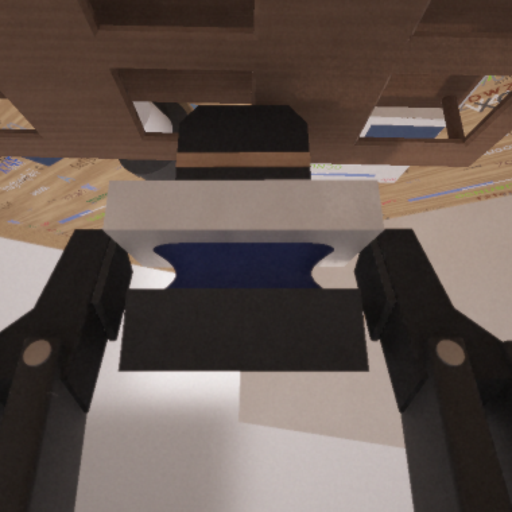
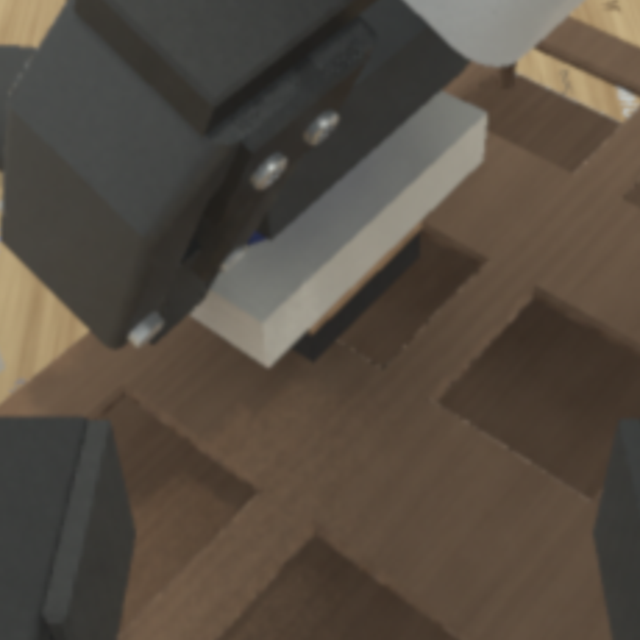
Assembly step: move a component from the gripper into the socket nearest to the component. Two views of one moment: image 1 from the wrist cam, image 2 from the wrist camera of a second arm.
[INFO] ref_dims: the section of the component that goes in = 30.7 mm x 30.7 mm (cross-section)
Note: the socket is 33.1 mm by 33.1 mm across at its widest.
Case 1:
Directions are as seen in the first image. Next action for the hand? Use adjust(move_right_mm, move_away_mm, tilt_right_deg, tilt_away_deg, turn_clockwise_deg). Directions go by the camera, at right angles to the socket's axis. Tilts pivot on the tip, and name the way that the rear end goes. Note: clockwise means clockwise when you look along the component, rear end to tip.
adjust(-14.7, -2.2, -2, 0, 0)

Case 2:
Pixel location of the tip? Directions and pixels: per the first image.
[243, 128]

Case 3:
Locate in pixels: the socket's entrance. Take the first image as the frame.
[191, 110]

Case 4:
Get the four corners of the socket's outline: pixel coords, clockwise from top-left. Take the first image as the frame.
[114, 70], [252, 73], [250, 141], [144, 139]

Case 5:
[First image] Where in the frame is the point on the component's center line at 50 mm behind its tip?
[243, 313]

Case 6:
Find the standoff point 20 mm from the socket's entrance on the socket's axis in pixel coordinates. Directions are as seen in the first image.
[185, 176]

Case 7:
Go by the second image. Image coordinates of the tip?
[305, 294]

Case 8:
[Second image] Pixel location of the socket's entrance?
[367, 270]

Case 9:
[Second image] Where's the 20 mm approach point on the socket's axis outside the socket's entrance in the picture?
[368, 197]

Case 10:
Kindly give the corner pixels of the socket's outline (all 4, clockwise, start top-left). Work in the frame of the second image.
[248, 279], [354, 187], [484, 260], [381, 364]

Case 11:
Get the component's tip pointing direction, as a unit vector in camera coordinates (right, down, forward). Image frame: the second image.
[0.01, 0.63, 0.78]

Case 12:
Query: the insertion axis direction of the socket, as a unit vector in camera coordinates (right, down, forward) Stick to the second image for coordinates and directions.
[0.00, 0.64, 0.77]

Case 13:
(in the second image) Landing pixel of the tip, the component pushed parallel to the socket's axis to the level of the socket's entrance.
[306, 305]

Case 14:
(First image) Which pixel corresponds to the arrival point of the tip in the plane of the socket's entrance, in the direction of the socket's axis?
[243, 118]
